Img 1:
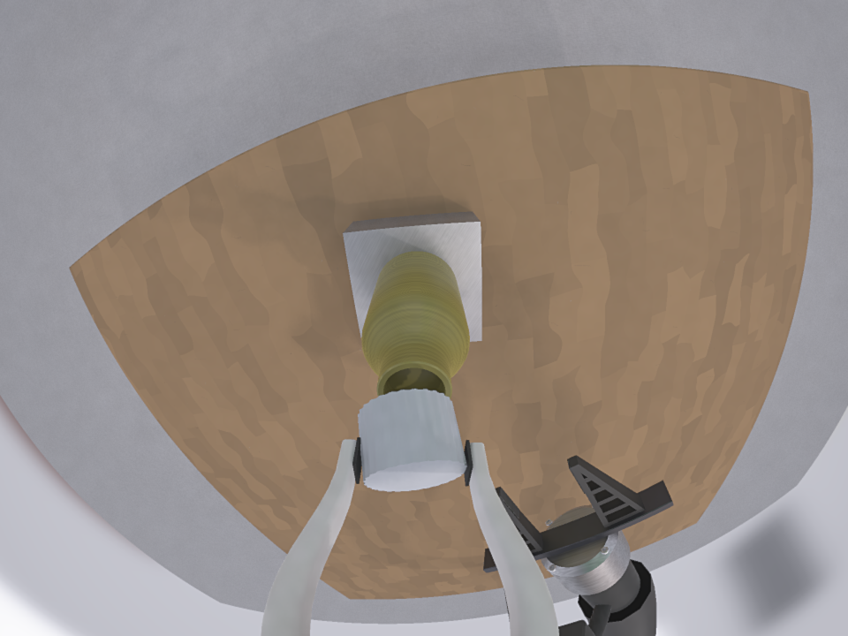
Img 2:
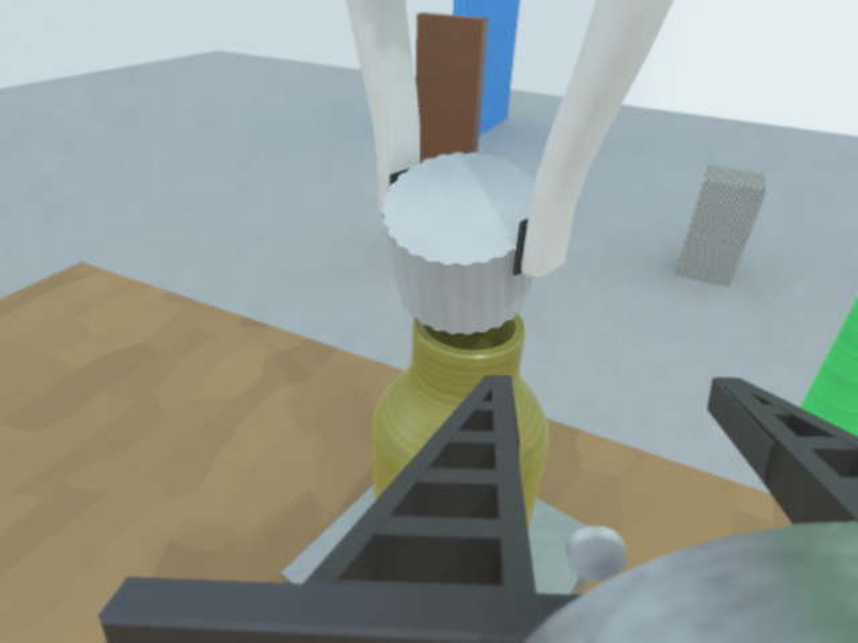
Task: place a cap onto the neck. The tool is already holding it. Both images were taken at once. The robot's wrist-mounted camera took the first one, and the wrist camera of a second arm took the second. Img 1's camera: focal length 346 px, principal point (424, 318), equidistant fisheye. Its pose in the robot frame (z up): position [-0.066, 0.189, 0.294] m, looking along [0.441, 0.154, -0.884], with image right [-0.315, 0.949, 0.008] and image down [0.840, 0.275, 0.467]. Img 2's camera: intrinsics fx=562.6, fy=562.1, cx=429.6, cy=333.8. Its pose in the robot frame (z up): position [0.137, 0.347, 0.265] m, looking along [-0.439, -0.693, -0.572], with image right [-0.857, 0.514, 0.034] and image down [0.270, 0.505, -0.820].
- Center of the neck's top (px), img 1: (414, 392)
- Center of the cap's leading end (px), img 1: (405, 413)
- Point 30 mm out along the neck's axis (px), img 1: (413, 436)
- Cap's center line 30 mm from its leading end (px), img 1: (415, 474)
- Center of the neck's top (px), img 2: (469, 322)
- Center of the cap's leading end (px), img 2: (464, 277)
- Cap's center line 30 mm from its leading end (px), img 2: (461, 208)
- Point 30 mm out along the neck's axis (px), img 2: (476, 240)
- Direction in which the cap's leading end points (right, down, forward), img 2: [0.07, 0.56, 0.83]
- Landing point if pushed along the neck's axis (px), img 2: (461, 317)
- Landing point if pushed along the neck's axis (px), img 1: (406, 392)
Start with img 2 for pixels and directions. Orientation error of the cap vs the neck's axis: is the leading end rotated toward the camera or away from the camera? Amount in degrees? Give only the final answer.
Away, 22°
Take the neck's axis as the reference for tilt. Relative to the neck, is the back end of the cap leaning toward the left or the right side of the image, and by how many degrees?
Toward the left side, 4 degrees
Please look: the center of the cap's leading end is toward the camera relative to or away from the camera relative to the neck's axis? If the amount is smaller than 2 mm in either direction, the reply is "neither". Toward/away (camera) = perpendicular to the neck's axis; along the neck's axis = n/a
Away
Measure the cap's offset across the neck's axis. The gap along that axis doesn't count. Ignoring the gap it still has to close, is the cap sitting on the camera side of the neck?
No
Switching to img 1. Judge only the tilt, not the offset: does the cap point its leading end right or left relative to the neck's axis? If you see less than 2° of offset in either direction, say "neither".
Left
